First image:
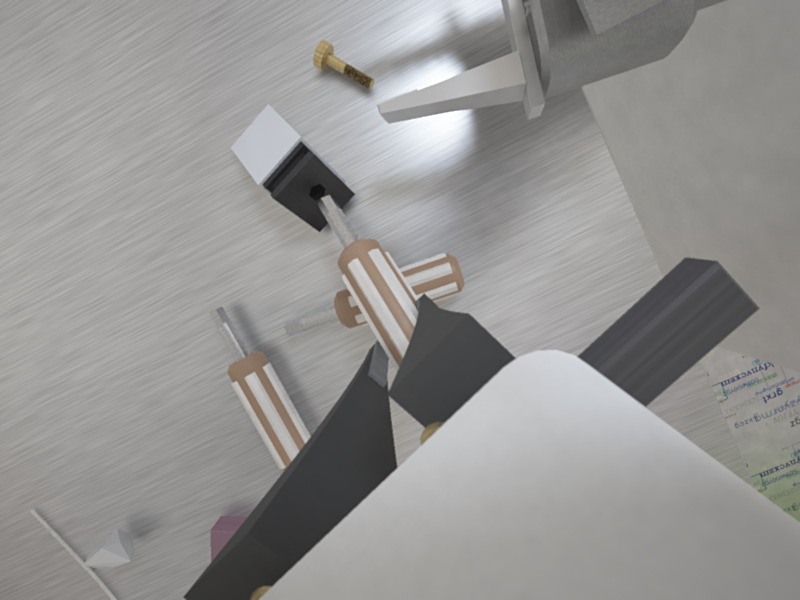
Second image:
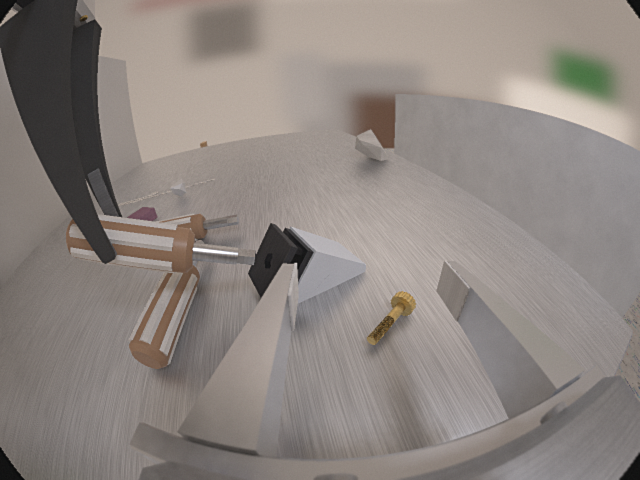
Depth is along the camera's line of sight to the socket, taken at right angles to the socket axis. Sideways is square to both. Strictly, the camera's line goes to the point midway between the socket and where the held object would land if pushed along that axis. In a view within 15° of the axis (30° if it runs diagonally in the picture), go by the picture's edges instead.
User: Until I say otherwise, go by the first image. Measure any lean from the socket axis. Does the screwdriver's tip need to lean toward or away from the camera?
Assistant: It needs to lean away from the camera.
